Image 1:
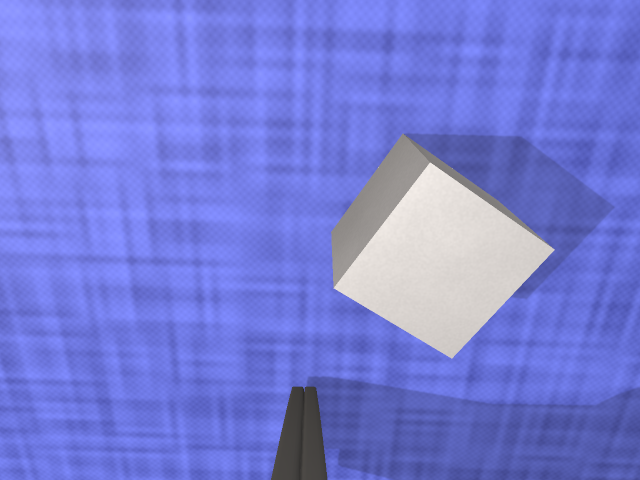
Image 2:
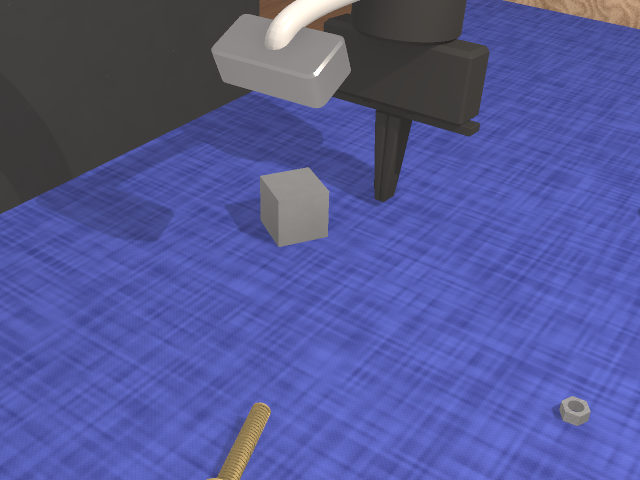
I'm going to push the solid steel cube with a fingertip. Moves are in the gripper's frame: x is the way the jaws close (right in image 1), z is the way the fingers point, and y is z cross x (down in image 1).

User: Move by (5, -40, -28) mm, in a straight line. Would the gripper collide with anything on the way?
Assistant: No

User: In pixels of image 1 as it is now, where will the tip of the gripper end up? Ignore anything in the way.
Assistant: (321, 371)

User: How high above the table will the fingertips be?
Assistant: 36 mm
